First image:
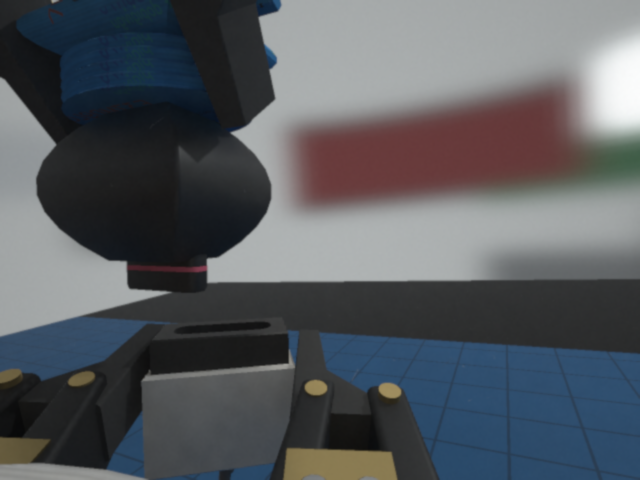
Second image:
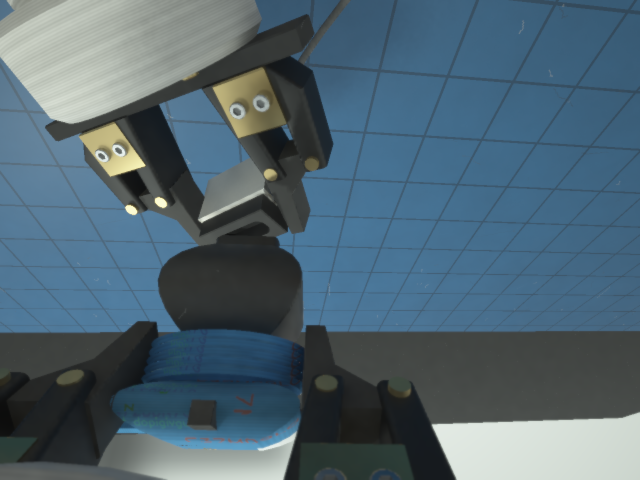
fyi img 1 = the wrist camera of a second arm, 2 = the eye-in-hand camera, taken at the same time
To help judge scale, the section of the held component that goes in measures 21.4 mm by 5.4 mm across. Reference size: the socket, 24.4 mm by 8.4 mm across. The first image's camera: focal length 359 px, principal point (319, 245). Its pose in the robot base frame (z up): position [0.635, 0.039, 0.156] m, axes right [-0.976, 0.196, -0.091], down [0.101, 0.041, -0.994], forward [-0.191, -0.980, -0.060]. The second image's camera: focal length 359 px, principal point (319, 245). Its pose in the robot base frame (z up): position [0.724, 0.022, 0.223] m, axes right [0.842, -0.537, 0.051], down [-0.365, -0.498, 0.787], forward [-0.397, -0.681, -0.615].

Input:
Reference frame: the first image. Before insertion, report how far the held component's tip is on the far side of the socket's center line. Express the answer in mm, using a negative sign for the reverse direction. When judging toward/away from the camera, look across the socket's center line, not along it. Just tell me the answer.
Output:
-6
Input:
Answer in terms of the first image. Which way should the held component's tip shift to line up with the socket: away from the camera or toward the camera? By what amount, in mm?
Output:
away, 6 mm
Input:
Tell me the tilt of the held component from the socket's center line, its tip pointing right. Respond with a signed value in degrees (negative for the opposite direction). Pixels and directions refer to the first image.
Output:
0
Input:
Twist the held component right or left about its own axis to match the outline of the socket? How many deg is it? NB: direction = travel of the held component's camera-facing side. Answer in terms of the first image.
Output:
right, 34 degrees
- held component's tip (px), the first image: (166, 289)
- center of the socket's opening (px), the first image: (223, 327)
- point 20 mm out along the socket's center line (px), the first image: (222, 250)
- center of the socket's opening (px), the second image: (242, 235)
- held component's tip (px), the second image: (249, 240)
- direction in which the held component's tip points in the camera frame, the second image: [0.01, -0.82, 0.57]
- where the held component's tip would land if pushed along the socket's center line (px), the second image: (253, 214)
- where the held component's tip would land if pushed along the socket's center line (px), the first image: (167, 339)
